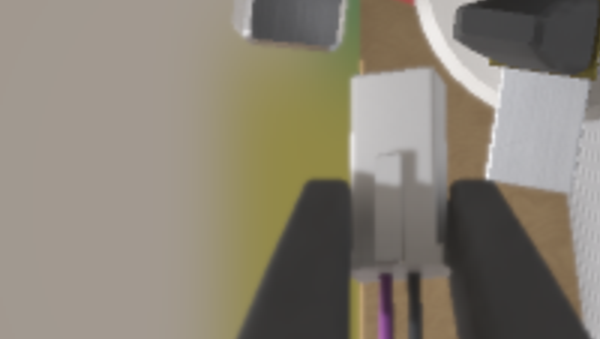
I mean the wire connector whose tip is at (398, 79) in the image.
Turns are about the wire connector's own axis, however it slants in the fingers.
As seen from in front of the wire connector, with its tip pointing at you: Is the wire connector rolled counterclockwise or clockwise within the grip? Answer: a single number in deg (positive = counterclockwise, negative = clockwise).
-18
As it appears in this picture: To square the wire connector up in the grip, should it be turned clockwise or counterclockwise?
Clockwise
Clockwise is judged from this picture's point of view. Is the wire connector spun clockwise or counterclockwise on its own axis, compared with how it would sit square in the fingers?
Counterclockwise
